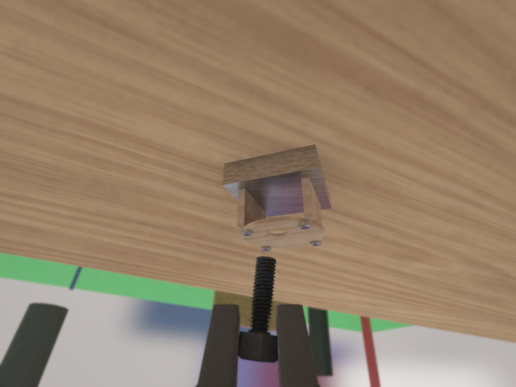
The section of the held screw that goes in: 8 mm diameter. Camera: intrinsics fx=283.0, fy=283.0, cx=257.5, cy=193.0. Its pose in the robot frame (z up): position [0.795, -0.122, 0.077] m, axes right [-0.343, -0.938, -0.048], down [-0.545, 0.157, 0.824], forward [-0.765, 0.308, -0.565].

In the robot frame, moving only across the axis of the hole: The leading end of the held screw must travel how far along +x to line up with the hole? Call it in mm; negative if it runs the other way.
-3.8
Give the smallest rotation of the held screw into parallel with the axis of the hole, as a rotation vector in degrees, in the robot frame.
[6, -2, 1]
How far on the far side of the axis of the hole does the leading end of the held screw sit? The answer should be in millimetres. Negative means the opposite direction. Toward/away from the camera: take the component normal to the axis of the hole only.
-2.6
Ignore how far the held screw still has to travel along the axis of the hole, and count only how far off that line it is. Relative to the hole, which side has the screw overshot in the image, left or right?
Left
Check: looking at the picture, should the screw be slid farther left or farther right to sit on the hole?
Farther right
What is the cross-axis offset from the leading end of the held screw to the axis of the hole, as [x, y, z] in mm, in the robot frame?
[-3.8, -3.8, -0.5]
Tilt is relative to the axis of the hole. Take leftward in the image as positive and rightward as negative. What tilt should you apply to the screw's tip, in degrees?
6°
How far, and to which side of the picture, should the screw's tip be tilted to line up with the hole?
6° to the left
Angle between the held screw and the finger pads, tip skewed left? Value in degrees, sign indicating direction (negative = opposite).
-6
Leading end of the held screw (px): [266, 258]
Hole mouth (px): [278, 235]
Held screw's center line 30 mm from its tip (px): [257, 347]
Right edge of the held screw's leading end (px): [276, 259]
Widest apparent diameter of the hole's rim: 20 px
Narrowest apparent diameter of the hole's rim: 6 px
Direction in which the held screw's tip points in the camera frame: [0.11, -0.89, 0.45]
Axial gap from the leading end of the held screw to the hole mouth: 10.2 mm
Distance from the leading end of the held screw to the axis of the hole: 5.4 mm
